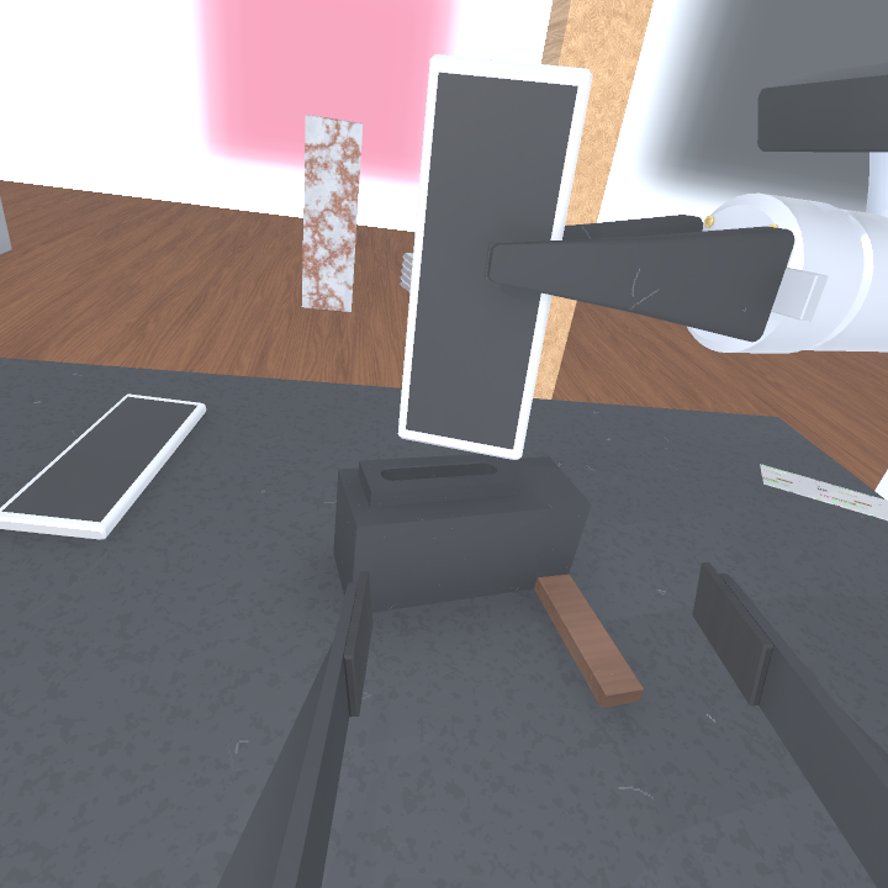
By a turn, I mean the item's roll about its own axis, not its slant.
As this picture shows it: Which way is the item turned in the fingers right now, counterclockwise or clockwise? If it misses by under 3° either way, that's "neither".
clockwise

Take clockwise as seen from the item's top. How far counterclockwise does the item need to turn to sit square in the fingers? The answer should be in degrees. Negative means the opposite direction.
31
